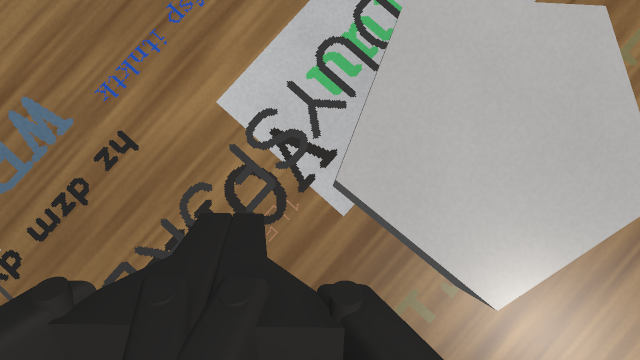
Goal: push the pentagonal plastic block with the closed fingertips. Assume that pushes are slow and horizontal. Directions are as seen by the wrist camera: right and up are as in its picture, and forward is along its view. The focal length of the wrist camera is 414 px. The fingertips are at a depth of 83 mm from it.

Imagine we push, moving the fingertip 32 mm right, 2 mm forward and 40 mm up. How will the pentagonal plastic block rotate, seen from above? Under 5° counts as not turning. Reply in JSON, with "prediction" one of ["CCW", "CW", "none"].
{"prediction": "CW"}
